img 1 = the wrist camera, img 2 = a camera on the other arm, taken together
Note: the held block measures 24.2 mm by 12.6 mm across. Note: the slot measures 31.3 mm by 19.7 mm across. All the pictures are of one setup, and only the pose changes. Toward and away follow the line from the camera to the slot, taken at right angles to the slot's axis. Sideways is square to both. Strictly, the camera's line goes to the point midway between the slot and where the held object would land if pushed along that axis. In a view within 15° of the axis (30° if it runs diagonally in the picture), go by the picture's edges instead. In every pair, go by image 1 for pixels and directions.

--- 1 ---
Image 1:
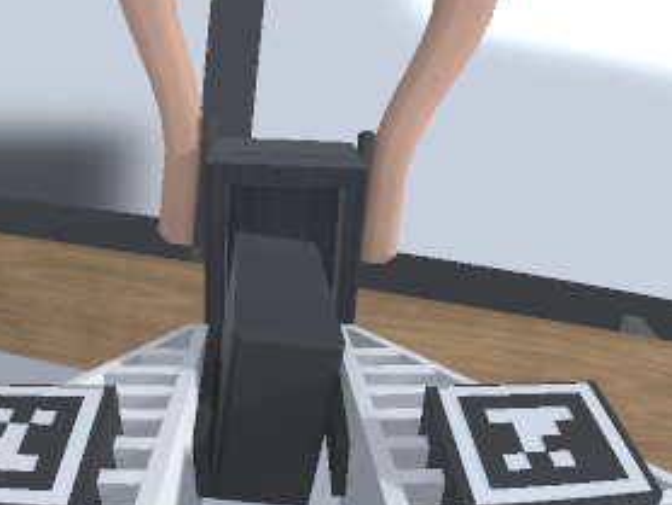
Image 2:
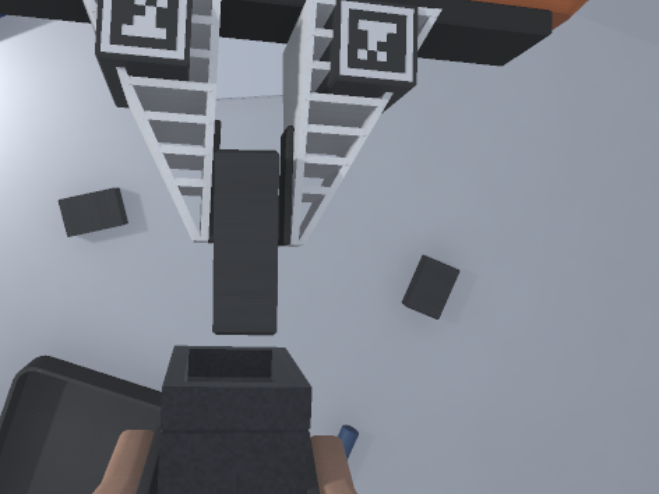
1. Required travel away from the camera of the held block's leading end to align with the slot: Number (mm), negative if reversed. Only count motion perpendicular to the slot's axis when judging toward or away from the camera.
-2.3
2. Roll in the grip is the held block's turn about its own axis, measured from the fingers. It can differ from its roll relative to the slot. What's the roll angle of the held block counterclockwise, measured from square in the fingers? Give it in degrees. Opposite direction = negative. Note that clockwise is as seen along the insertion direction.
-8.9
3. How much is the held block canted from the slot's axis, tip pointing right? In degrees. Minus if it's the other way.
-1.9
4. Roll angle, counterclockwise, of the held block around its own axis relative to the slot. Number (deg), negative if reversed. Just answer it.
-6.8
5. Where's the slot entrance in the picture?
[281, 274]
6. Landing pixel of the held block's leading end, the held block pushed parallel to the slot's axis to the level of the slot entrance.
[265, 286]

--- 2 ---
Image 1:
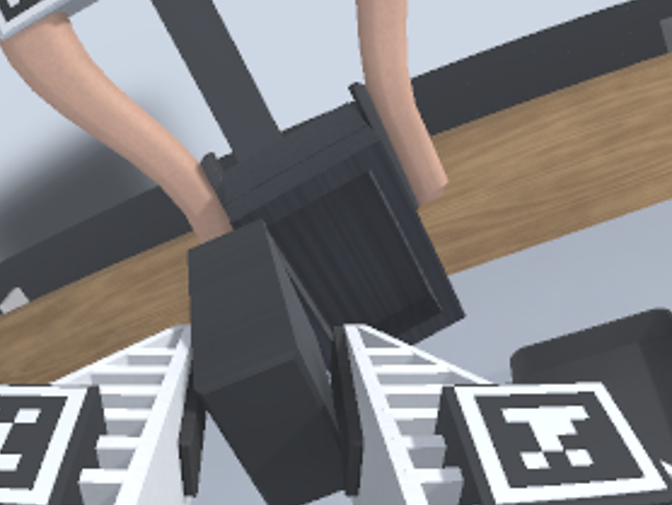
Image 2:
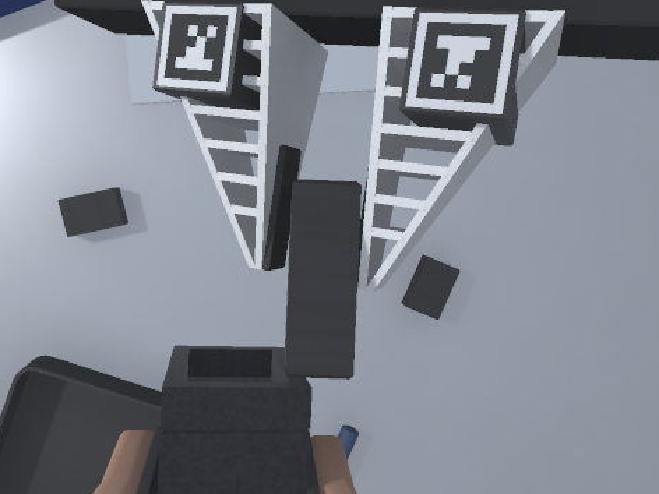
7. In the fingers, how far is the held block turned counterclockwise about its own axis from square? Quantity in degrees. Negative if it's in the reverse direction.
22.0
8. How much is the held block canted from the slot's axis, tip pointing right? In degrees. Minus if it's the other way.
0.0
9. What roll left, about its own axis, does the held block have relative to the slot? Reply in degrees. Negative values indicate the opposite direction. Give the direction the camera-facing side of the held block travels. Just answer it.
-7.2
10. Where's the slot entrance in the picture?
[357, 273]
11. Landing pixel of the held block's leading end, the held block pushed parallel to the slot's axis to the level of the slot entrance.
[253, 288]

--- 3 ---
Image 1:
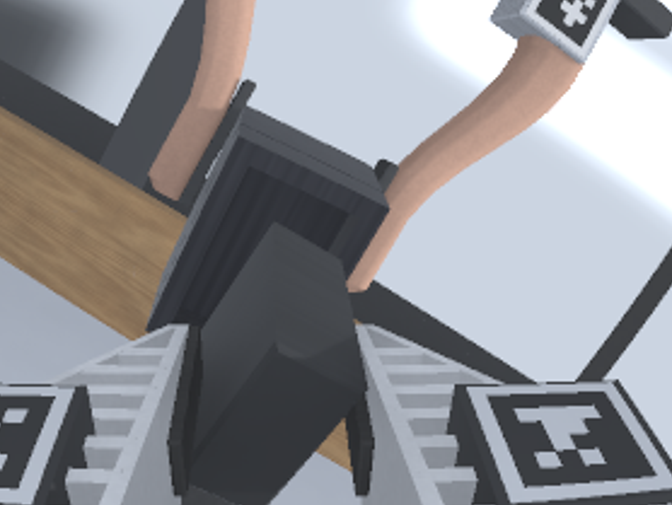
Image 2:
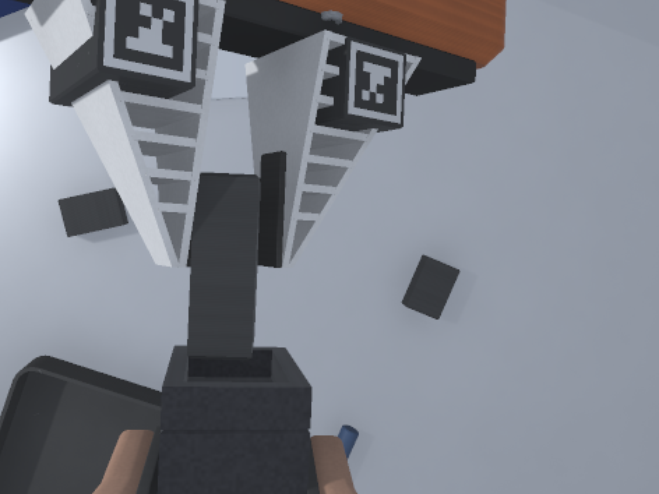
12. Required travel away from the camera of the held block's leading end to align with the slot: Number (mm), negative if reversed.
-3.1
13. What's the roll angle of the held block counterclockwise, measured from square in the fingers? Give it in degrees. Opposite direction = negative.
-31.9
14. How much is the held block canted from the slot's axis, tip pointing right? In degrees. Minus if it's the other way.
0.0
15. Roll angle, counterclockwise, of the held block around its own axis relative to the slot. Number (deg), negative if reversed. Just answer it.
-5.7
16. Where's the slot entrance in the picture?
[262, 272]
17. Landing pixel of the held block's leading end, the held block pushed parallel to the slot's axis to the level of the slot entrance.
[267, 288]

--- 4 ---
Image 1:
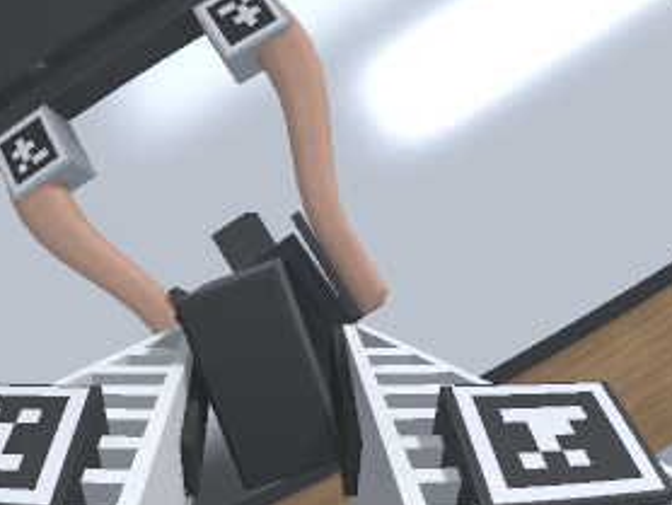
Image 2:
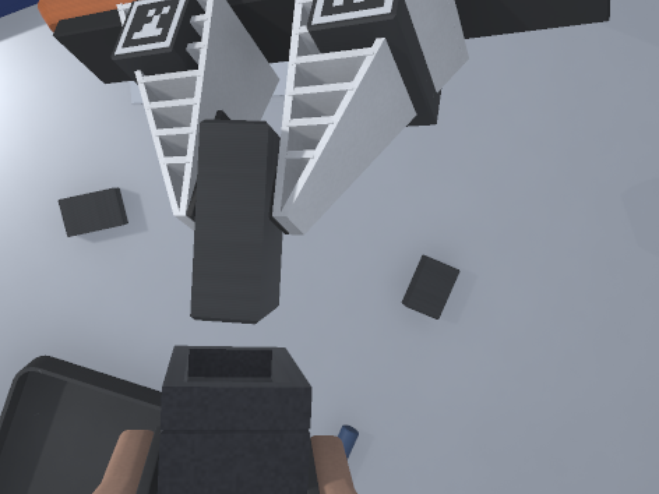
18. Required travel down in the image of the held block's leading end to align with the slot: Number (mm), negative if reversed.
5.9
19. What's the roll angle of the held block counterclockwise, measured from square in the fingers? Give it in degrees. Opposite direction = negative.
19.6
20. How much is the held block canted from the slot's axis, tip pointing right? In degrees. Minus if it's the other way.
0.5
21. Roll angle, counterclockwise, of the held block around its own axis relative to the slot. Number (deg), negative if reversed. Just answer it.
-15.4
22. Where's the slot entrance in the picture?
[293, 360]
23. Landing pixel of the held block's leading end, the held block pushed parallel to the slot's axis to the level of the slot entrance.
[269, 328]

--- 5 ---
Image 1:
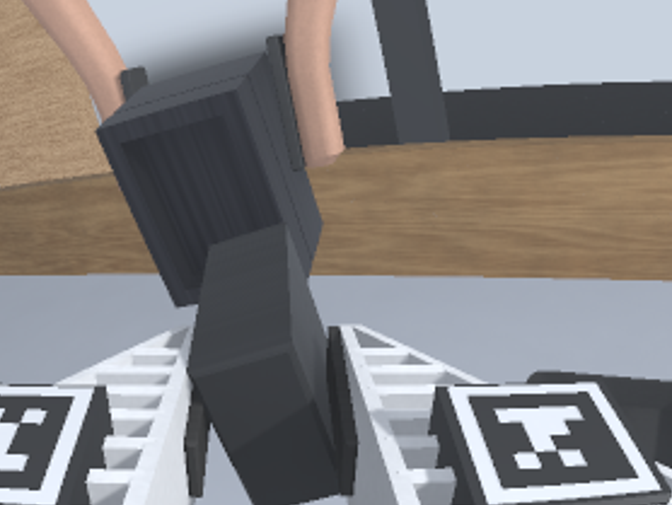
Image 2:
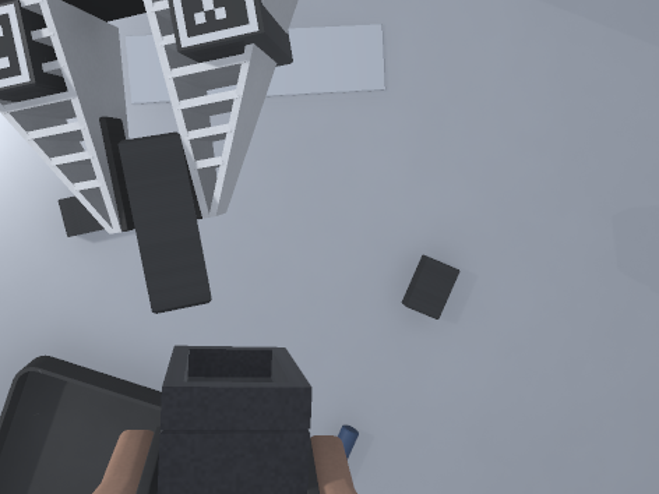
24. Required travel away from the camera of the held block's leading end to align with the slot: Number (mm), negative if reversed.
-2.2
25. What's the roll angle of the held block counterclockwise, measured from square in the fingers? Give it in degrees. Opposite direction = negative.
18.8
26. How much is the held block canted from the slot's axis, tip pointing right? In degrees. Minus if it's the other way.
-7.3
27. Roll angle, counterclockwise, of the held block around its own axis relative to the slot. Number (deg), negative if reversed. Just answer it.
1.1
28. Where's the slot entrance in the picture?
[202, 209]
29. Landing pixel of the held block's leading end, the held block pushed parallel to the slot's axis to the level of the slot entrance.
[285, 257]
